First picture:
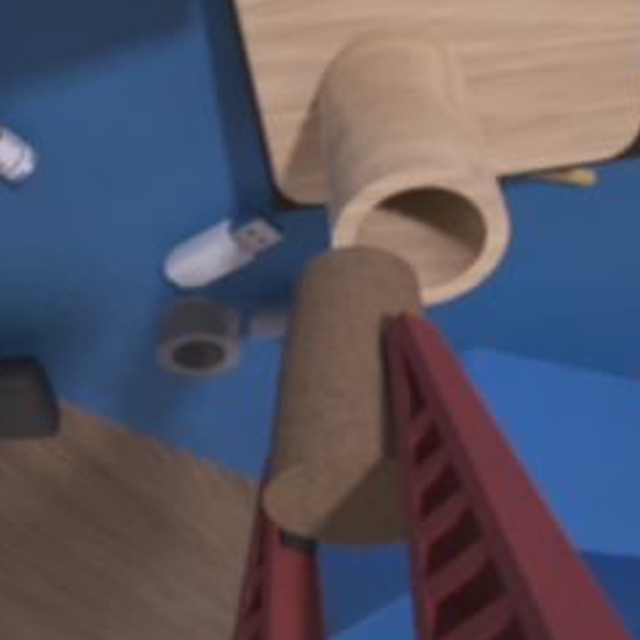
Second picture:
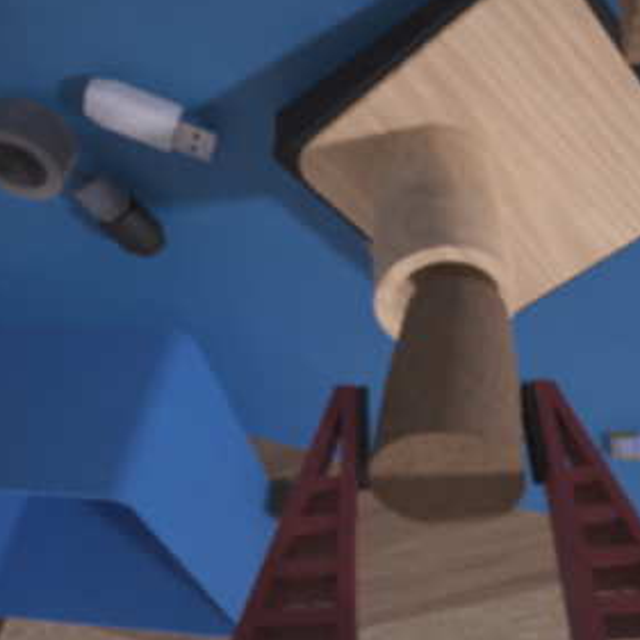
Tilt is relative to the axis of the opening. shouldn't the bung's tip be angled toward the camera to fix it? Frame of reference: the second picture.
yes

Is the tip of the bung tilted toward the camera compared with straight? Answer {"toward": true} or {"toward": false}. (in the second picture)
{"toward": false}

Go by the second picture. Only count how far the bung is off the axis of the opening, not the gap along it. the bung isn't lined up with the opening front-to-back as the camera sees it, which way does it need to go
back, away from the camera

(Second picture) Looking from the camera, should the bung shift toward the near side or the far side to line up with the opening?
Far side

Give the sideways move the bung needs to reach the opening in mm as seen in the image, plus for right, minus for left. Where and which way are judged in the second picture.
-2.0 mm

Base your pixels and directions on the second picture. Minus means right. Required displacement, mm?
2.0 mm

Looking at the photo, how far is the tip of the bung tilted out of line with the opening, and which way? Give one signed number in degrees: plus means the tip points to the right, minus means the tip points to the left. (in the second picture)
7°

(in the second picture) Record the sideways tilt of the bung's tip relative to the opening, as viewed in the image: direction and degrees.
Right, 7°
